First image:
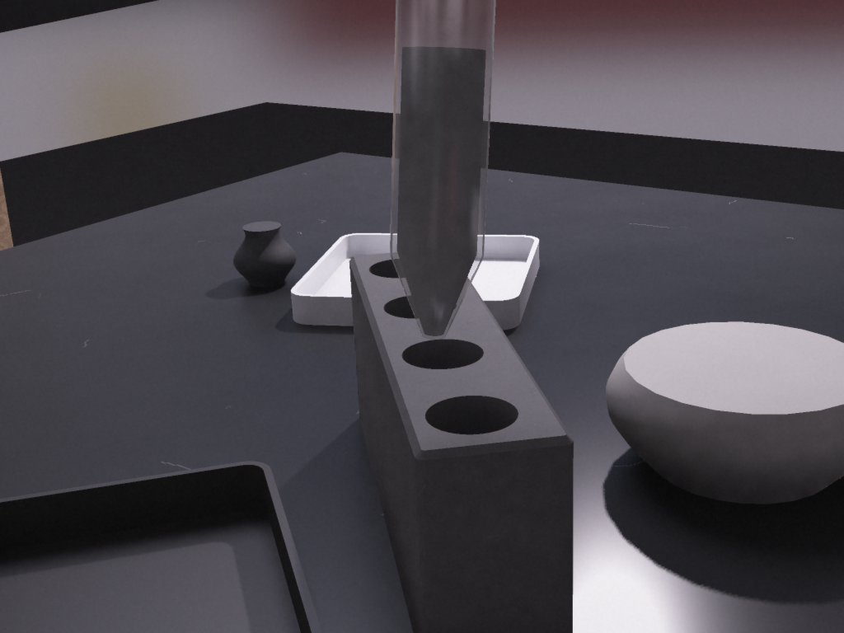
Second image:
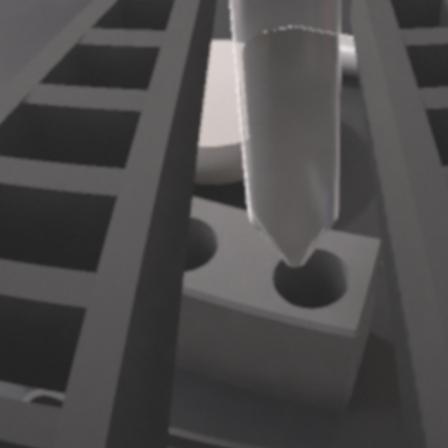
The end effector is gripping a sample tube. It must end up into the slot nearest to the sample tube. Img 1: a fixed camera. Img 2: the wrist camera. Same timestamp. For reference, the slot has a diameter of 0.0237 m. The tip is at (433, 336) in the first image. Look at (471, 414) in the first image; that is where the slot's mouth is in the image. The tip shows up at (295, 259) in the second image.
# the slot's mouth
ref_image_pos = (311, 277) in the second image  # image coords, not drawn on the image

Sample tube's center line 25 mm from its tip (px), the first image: (437, 237)
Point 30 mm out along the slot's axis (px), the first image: (468, 302)
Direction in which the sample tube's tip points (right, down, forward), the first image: [-0.03, 0.96, 0.27]
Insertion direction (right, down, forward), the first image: [0.04, 0.94, 0.34]
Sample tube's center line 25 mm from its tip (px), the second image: (293, 197)
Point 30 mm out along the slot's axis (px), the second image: (314, 220)
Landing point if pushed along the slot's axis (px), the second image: (295, 296)
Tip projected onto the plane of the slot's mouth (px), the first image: (437, 413)

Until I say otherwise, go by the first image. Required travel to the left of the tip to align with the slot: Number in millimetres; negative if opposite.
-8.8

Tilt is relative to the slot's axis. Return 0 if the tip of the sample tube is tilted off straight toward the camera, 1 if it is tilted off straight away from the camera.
0

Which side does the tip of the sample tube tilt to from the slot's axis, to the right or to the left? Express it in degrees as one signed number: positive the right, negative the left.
-4
